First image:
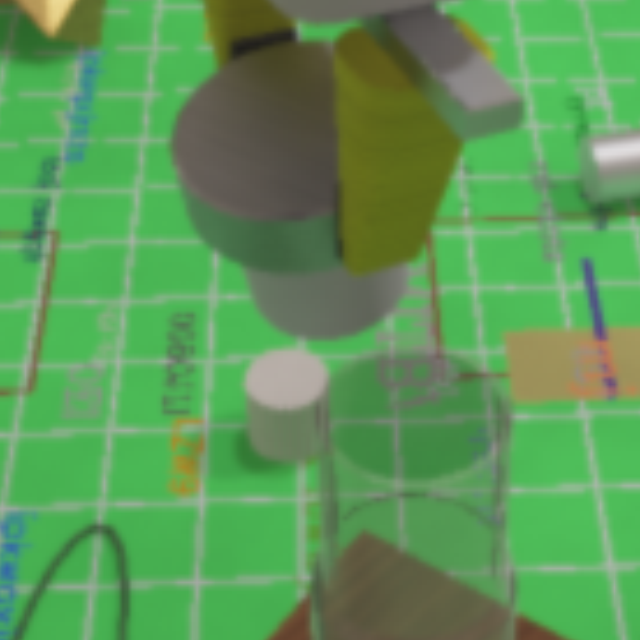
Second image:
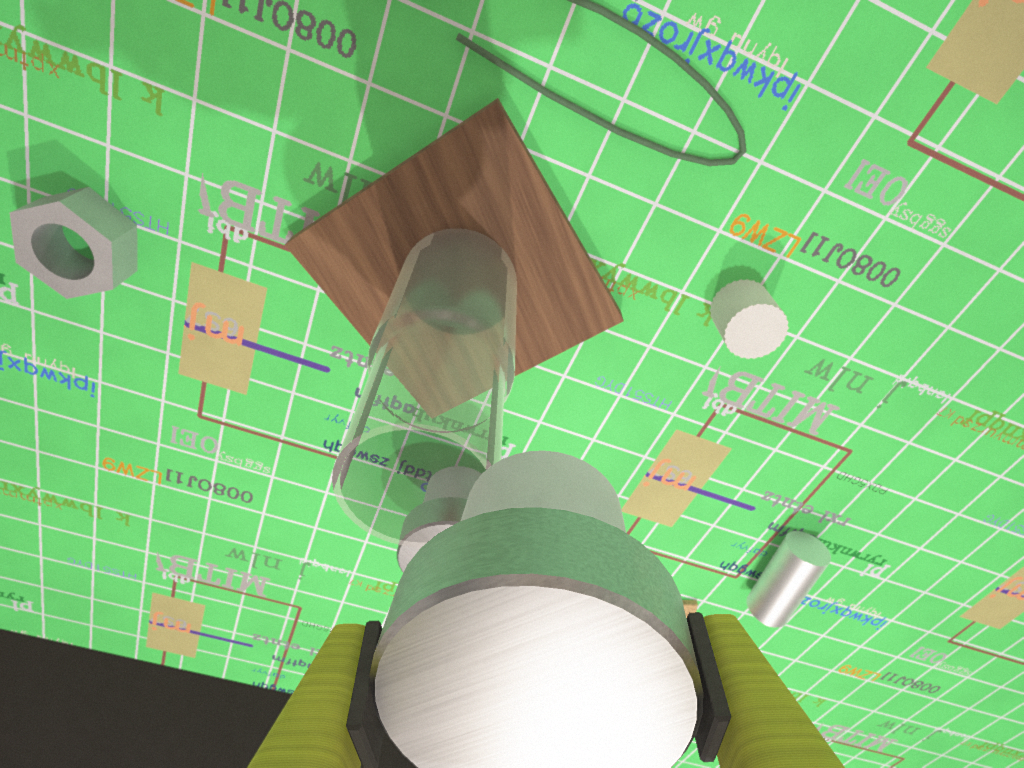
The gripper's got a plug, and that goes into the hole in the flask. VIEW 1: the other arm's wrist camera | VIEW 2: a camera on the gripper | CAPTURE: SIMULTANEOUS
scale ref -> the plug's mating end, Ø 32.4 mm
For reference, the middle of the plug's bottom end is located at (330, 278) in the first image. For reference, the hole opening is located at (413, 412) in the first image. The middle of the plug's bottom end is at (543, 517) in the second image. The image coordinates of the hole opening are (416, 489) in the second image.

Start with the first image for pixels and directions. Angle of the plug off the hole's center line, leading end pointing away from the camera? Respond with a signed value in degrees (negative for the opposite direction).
7

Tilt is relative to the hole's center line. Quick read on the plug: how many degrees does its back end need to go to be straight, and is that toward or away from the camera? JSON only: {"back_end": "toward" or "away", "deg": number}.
{"back_end": "away", "deg": 7}

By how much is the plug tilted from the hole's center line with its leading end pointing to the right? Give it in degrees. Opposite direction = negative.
7

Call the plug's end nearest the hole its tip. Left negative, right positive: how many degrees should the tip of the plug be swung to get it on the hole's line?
-7°

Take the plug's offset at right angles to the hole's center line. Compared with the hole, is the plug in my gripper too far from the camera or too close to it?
It's too far from the camera.
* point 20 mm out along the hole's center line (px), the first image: (414, 335)
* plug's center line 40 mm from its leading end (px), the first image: (298, 131)
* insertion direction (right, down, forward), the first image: [0.00, 0.80, 0.60]
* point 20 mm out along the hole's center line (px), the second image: (400, 562)
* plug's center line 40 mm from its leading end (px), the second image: (533, 694)
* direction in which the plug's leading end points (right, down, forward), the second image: [0.08, -0.42, 0.91]
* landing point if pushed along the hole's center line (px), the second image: (541, 473)
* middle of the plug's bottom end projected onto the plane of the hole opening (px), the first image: (331, 326)

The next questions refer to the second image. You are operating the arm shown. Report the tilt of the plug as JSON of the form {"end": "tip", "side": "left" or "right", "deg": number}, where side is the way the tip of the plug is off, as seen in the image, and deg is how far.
{"end": "tip", "side": "right", "deg": 4}
